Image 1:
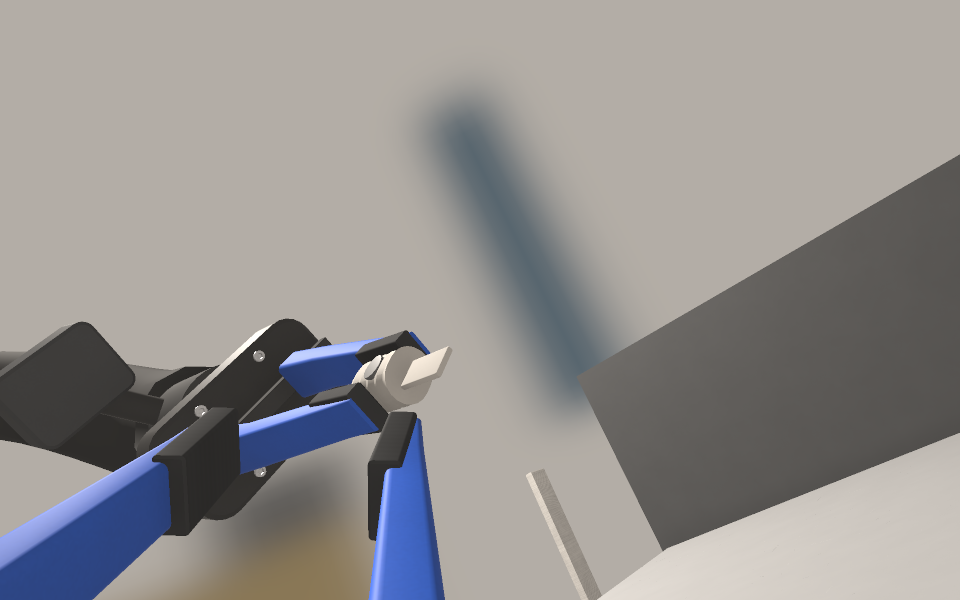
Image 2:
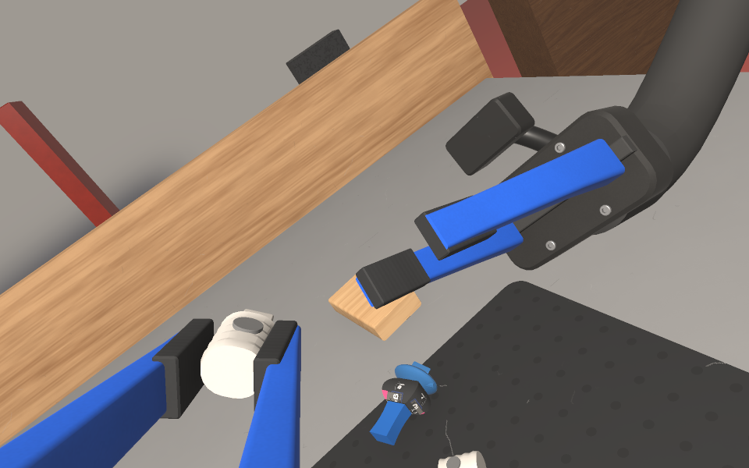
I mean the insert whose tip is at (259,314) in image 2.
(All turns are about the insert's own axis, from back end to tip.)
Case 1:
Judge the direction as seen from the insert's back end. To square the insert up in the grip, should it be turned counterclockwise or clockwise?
Counterclockwise
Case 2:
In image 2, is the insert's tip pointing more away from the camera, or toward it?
Away
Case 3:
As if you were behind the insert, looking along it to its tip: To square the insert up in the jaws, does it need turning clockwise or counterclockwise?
Counterclockwise
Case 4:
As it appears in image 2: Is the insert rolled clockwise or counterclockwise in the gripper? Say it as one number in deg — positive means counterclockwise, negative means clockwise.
-13
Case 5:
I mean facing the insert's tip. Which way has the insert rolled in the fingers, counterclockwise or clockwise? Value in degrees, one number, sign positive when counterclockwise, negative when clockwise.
13
